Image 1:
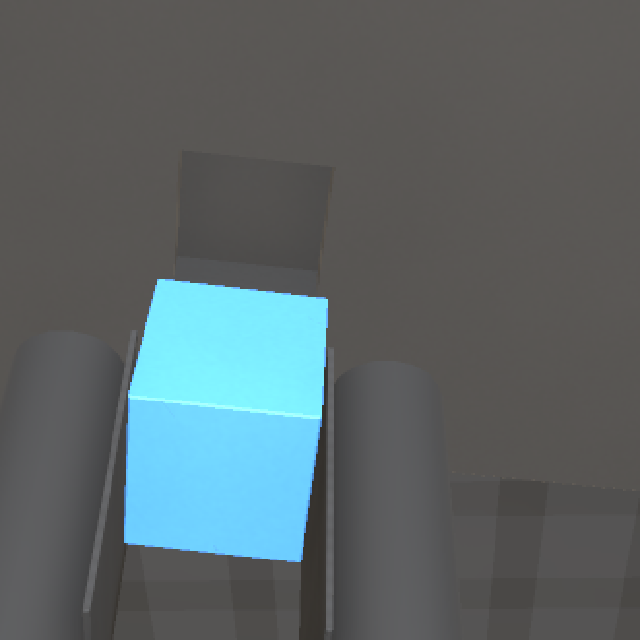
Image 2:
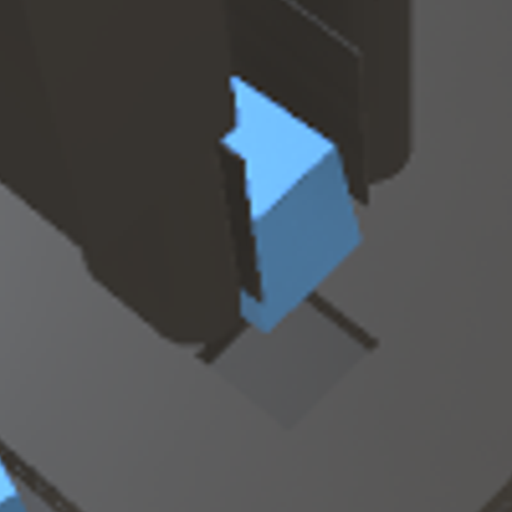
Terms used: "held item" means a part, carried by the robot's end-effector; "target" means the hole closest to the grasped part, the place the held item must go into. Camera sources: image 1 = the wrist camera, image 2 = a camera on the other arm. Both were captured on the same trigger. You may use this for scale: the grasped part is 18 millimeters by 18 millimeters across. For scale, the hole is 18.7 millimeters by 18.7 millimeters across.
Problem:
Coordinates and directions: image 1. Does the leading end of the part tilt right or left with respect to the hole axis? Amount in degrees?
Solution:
1° right

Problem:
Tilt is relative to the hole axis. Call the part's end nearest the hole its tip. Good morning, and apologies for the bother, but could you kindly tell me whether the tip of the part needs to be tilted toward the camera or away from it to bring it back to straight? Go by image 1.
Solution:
Toward

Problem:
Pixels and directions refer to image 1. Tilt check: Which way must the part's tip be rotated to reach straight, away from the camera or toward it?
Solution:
The tip must be rotated 5° toward the camera.

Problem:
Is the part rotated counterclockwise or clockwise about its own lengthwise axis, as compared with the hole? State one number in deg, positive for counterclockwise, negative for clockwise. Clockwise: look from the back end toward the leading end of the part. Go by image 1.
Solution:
0

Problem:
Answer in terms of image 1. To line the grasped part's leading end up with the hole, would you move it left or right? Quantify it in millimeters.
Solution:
0 mm

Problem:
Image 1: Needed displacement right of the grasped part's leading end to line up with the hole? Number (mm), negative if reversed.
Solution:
0
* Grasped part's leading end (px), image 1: (236, 359)
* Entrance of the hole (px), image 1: (250, 226)
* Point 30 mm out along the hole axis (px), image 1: (236, 373)
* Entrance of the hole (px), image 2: (287, 348)
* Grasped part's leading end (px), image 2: (266, 252)
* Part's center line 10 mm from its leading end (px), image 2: (252, 211)
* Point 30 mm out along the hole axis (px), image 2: (265, 243)
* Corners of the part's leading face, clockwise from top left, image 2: (172, 263), (266, 173), (362, 242), (266, 335)
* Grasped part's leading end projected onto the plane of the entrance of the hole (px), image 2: (286, 348)
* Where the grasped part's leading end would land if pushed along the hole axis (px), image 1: (250, 225)
